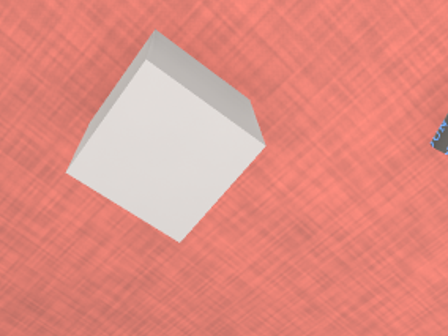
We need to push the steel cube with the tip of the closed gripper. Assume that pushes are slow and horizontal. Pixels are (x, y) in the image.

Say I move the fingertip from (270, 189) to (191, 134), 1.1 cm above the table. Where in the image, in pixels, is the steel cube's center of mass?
(167, 132)

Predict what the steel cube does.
It slides along with almost no turn.
